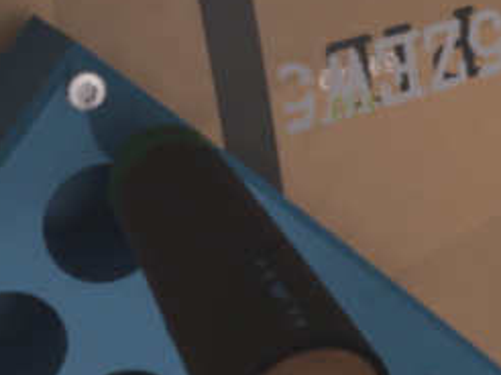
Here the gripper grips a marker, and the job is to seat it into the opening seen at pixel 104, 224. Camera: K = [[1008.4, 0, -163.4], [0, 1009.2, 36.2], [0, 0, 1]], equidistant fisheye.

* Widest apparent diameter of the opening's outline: 126 px
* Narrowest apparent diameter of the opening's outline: 115 px
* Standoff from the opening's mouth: 9 mm
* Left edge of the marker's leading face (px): x=113, y=177

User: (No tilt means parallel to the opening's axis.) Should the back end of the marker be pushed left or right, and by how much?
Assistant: Right, 2°
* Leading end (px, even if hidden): x=164, y=177
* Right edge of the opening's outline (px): x=164, y=223
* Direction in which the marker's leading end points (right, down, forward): [0.08, -0.22, 0.97]

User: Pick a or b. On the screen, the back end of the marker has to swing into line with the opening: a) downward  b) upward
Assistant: b
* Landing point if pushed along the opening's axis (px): x=149, y=163

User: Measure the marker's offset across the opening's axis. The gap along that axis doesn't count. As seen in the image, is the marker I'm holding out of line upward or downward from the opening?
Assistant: upward

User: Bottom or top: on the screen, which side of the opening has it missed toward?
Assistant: top
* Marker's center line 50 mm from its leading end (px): x=261, y=339
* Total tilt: 7 degrees
